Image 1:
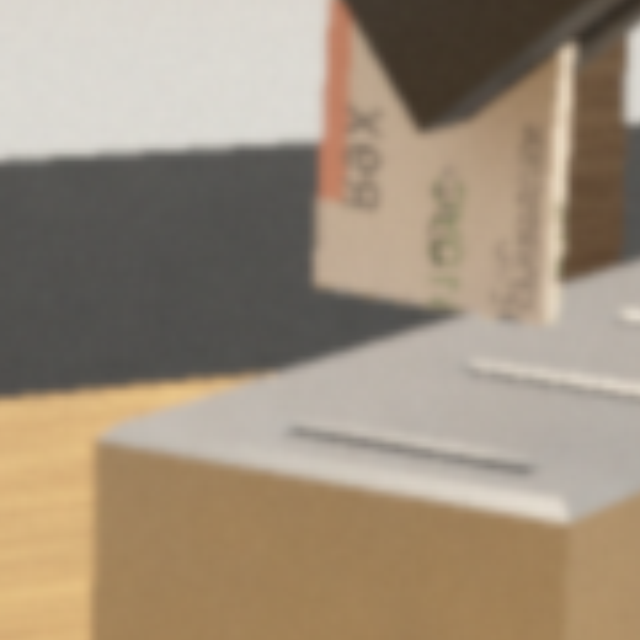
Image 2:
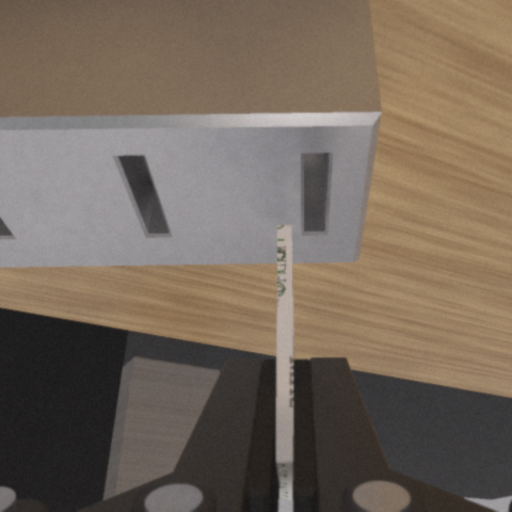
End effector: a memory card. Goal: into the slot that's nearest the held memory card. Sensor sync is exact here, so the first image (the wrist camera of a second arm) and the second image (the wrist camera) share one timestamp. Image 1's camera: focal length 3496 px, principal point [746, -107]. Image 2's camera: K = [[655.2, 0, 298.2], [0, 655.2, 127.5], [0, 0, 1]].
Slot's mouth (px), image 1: [408, 445]
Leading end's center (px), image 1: [434, 304]
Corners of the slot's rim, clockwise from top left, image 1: [272, 429], [298, 420], [547, 462], [523, 471]
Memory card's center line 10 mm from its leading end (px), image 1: [439, 192]
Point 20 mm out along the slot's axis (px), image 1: [414, 218]
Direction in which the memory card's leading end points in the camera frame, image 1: [-0.06, 0.99, 0.10]
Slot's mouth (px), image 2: [315, 198]
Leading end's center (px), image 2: [286, 262]
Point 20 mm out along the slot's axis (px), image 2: [319, 310]
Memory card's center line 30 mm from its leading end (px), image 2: [287, 466]
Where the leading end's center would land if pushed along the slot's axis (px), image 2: [286, 201]
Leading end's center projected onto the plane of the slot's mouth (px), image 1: [430, 432]
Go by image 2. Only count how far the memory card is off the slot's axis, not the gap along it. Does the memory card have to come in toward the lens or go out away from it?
in
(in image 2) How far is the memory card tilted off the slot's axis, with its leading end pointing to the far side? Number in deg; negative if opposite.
2
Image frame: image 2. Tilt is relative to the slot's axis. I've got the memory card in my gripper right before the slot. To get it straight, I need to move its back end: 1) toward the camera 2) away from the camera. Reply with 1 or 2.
2
